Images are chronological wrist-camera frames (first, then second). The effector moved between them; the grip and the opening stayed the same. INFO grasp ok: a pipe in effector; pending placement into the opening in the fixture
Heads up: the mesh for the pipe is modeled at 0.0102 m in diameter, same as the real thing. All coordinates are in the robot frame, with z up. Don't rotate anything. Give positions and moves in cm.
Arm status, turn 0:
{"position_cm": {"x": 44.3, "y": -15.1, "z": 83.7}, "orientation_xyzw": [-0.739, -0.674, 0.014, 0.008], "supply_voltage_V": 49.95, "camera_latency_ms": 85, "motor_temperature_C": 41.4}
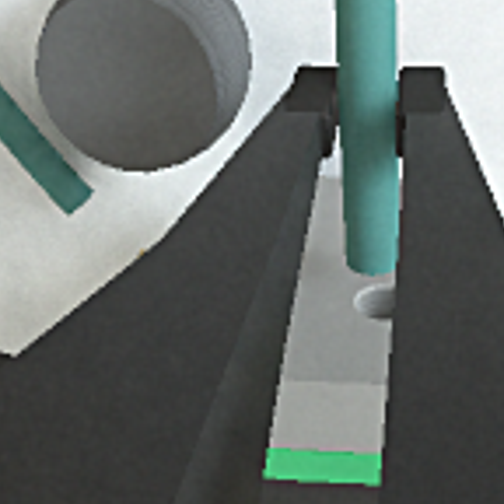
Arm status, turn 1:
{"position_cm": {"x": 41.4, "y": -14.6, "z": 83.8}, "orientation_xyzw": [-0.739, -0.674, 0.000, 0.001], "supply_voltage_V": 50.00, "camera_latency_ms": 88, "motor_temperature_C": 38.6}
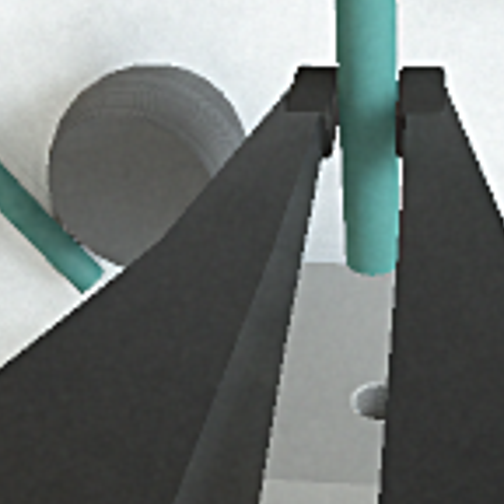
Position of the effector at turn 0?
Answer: {"x": 44.3, "y": -15.1, "z": 83.7}
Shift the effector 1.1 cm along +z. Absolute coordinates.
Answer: {"x": 41.4, "y": -14.6, "z": 84.9}
